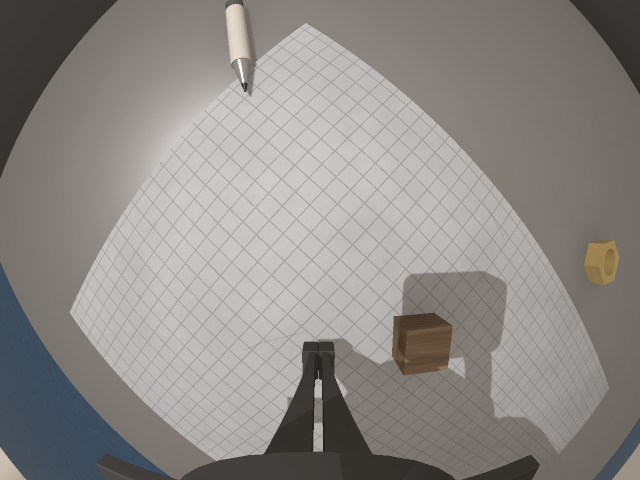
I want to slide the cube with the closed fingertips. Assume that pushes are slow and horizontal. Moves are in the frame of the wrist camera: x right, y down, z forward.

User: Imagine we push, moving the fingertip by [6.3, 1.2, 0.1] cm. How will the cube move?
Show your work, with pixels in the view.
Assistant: The push goes from [318, 355] to [420, 366].
In the view, it goes mostly right.
The center of mass is at [420, 342]. Projected to the push's height, it's at [425, 347].
The push's line passes below the center of mass.
Pushing right, below the center of mass, turns it counterclockwise.
Answer: It slides, and turns counterclockwise by about 30° (seen from above).
